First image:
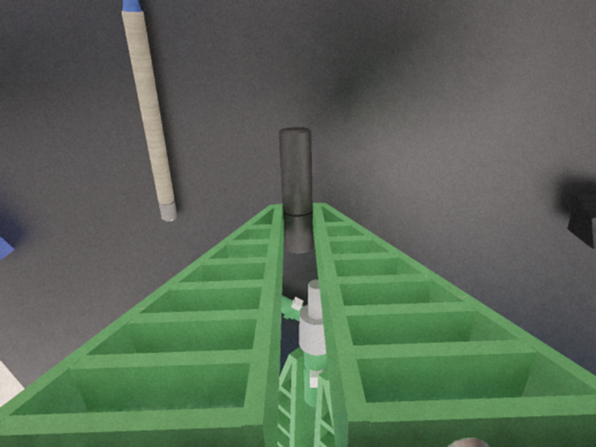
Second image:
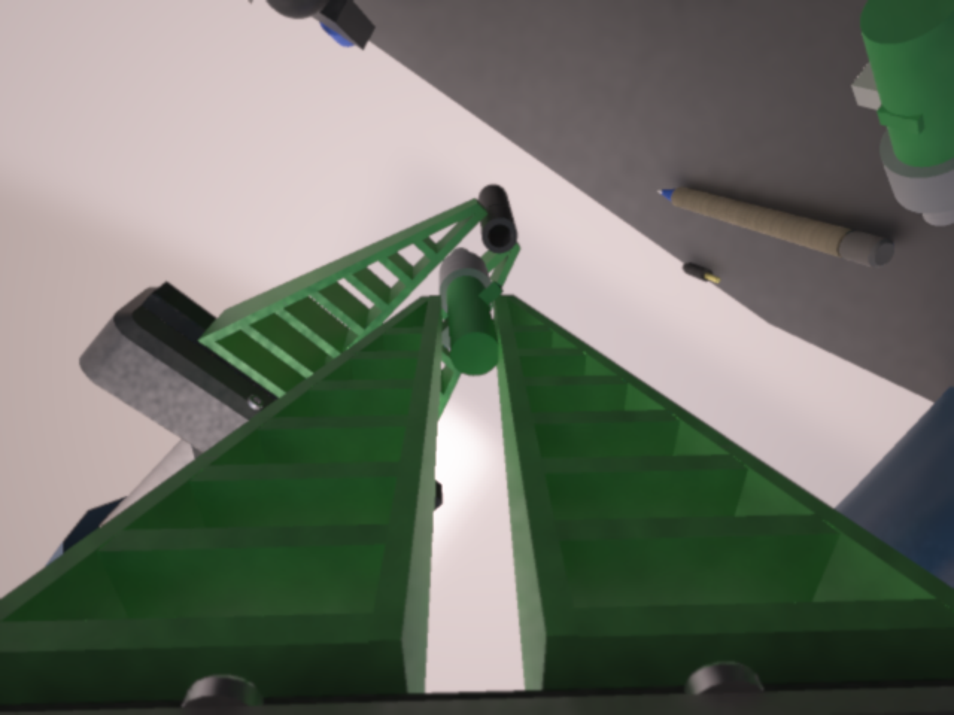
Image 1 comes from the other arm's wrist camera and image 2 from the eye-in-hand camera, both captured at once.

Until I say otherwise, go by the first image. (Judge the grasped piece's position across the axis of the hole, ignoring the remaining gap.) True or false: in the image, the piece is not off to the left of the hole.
True
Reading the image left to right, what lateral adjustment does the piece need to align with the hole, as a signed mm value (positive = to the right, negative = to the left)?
-5.9 mm
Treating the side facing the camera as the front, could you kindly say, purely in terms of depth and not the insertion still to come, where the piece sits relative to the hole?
In front of it
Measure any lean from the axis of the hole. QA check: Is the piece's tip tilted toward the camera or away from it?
The tip is tilted 2.9° toward the camera.
